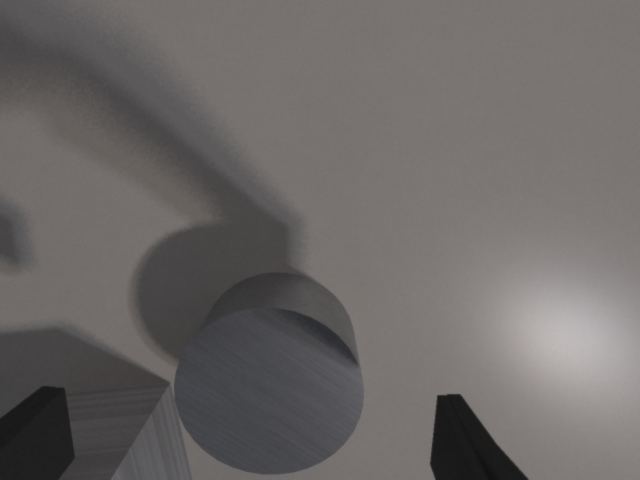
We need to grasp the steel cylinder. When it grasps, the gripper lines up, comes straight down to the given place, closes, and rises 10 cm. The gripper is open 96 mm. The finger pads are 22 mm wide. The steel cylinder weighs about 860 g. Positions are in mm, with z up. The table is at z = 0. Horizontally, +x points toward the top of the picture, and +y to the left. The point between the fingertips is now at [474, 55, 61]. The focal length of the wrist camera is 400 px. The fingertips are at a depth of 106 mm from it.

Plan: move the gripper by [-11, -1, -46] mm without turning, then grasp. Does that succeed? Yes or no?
Yes

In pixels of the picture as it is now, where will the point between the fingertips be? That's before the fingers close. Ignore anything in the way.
[275, 368]

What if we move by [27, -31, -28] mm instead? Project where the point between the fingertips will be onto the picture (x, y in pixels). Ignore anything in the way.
[361, 292]

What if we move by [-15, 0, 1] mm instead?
[254, 473]

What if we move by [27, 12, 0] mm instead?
[199, 332]

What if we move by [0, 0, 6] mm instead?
[248, 444]

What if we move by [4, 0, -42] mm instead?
[270, 338]

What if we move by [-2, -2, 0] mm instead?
[260, 433]
